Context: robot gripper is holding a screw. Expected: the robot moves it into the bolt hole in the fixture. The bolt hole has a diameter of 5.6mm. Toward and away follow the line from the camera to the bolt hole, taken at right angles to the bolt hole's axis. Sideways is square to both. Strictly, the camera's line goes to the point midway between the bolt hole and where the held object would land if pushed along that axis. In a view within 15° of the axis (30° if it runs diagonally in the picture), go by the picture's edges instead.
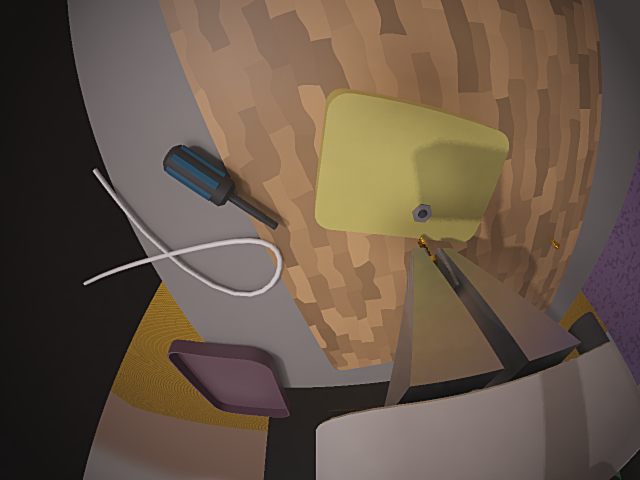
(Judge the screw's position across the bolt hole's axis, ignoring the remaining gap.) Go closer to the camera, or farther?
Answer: Closer.
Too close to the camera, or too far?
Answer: Too far.
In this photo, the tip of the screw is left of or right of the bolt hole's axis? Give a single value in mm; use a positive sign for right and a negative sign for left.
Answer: -8
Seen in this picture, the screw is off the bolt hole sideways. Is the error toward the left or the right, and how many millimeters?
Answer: Toward the left, 8 mm
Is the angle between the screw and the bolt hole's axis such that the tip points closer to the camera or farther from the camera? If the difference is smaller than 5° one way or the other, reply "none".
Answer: none
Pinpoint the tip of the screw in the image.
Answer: (420, 240)
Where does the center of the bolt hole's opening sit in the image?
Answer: (422, 213)
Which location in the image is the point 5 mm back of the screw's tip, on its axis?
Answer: (423, 245)
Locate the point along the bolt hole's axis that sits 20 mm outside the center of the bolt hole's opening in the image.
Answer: (435, 235)
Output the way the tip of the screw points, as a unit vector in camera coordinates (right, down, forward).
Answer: [0.00, -0.59, 0.81]
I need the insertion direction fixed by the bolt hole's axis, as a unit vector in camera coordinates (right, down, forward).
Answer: [0.00, -0.59, 0.81]
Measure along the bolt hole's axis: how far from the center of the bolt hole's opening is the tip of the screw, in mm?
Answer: 9 mm
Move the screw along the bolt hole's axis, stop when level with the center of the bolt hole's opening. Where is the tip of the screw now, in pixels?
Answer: (415, 230)
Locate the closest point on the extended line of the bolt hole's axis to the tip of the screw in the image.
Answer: (428, 223)
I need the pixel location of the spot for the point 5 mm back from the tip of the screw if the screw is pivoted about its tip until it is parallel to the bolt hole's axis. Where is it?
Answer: (423, 245)
